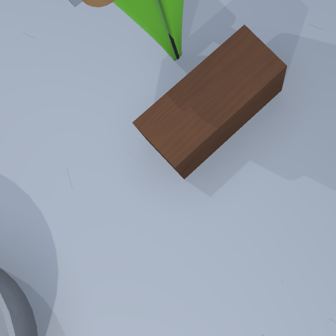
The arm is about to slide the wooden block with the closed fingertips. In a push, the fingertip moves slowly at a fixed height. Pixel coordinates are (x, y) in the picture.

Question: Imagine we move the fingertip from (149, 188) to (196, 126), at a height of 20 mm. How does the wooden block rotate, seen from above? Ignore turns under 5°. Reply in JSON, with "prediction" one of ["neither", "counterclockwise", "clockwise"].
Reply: {"prediction": "neither"}
